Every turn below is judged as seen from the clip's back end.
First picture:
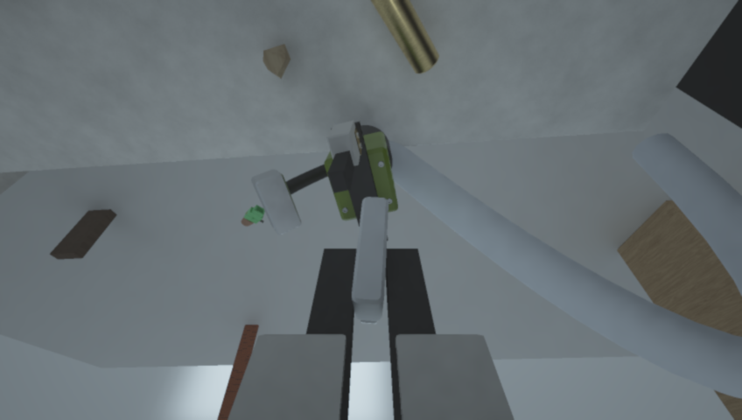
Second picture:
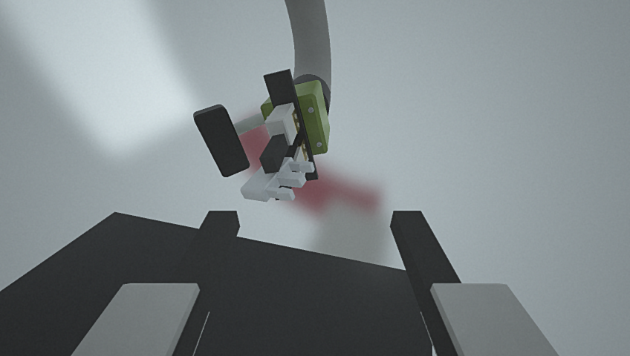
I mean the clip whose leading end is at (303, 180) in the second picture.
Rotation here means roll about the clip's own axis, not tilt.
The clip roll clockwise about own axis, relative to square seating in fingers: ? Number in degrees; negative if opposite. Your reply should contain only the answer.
4
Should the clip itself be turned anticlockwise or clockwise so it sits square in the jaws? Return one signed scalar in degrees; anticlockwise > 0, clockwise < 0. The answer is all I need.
4
